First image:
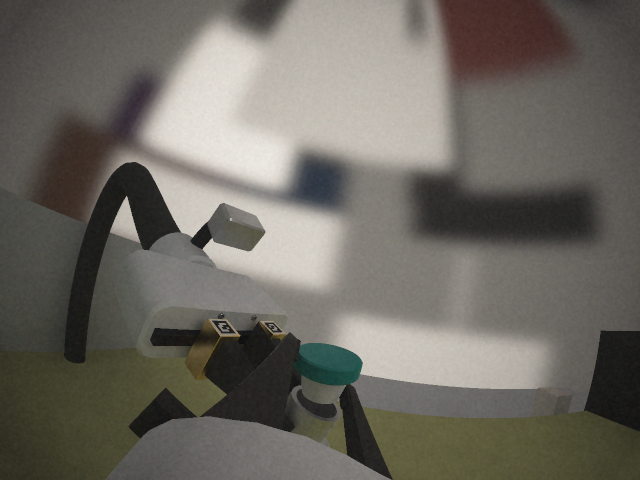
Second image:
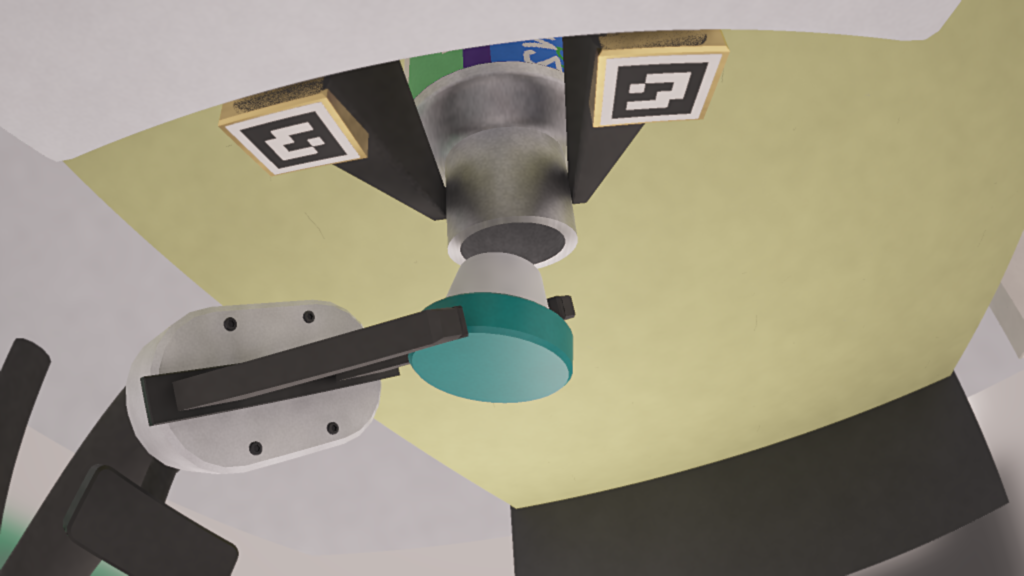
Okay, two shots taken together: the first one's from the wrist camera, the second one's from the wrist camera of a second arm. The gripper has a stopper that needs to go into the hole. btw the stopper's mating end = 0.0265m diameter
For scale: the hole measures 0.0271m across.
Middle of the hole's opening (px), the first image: (316, 402)
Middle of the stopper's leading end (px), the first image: (320, 394)
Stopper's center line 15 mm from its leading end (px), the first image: (325, 372)
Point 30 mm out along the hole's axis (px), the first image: (342, 364)
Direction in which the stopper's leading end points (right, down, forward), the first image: [-0.20, 0.98, -0.04]
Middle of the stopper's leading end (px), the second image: (499, 278)
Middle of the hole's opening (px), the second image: (512, 247)
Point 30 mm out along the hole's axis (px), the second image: (523, 362)
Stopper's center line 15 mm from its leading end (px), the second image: (494, 330)
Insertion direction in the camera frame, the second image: [-0.08, -0.94, 0.34]
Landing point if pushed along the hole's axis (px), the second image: (497, 249)
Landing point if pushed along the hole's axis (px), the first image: (313, 404)
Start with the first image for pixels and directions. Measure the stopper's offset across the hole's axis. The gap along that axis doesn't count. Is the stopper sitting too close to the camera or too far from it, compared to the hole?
Too close
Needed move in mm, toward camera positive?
-3.9 mm
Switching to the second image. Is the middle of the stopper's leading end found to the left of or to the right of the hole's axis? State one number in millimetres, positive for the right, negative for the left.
-4.1
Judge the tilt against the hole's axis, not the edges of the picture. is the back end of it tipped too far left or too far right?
left
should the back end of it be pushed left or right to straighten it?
right
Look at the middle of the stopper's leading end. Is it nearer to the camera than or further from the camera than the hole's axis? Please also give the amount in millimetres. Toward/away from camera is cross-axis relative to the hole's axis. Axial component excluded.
0.1 mm further
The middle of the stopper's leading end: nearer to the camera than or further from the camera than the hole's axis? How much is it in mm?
0.1 mm further
